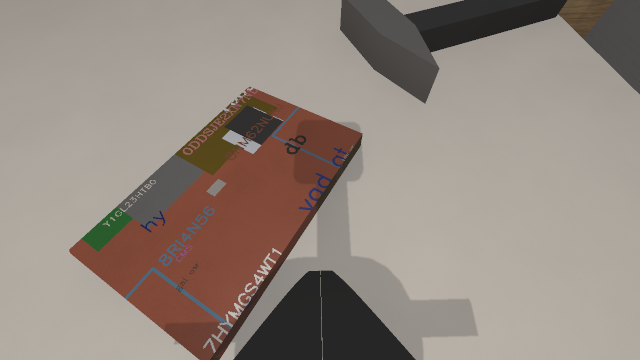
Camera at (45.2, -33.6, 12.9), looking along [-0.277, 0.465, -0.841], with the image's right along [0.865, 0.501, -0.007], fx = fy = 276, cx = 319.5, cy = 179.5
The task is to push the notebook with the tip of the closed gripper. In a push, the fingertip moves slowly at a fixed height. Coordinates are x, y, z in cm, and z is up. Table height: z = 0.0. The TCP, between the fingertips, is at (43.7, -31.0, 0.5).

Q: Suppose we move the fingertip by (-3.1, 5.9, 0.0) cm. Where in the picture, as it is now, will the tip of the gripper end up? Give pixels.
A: (325, 153)

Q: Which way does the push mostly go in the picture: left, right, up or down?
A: up

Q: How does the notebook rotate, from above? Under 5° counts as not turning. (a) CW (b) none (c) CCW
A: c

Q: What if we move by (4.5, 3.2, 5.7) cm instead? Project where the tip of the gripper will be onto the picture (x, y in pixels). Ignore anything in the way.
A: (521, 201)
